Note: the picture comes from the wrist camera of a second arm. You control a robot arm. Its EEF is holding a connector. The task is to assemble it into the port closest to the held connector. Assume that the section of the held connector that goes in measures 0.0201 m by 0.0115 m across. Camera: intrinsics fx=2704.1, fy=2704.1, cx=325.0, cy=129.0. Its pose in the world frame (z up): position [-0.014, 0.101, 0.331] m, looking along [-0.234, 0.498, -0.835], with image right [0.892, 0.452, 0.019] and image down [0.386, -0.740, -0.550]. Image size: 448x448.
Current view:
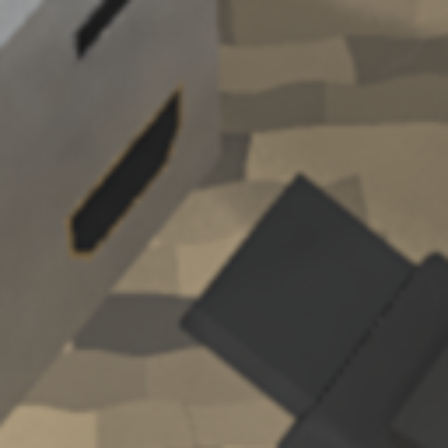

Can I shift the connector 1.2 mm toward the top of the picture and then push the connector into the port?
No. Swing the connector's back end 8° toward the top of the picture and 18° toward the viewer, pivoting on its tip. Then make that move, and push it straight in.
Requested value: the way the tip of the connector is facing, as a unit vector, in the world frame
[-0.94, 0.10, 0.34]
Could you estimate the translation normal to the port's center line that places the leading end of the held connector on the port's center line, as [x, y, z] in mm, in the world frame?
[0.1, 1.3, 0.1]
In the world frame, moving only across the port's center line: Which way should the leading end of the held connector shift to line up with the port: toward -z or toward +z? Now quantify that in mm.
+z, 0.1 mm
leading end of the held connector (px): (232, 254)
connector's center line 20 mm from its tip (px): (377, 369)
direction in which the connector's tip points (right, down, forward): [-0.78, -0.62, -0.01]
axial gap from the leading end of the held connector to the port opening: 14.8 mm
